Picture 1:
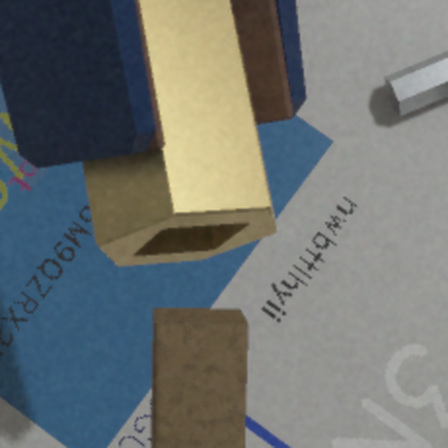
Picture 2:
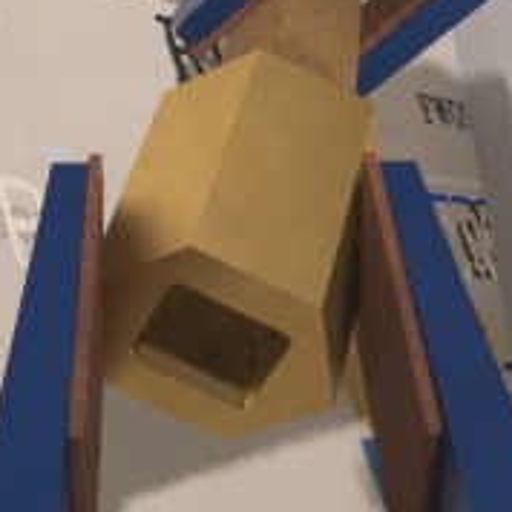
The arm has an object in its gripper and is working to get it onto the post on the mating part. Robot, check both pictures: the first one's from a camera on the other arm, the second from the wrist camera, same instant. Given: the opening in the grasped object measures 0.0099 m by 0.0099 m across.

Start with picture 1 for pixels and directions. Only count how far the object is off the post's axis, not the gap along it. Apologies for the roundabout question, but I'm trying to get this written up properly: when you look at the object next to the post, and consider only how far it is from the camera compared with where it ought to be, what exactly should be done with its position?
Move it closer to the camera
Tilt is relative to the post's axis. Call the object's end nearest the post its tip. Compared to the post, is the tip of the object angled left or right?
Right.
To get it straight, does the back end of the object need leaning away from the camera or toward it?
Toward the camera
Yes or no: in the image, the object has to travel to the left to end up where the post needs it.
No
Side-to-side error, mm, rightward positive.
-1.1 mm
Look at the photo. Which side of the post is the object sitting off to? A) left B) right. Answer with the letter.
A
